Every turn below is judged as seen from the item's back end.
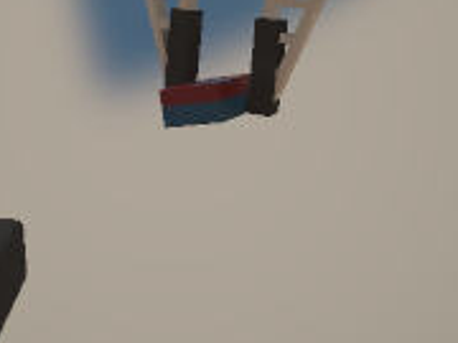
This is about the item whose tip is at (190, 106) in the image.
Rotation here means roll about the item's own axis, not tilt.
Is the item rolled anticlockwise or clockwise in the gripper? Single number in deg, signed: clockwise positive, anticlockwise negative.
15

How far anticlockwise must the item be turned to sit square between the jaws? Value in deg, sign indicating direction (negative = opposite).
15
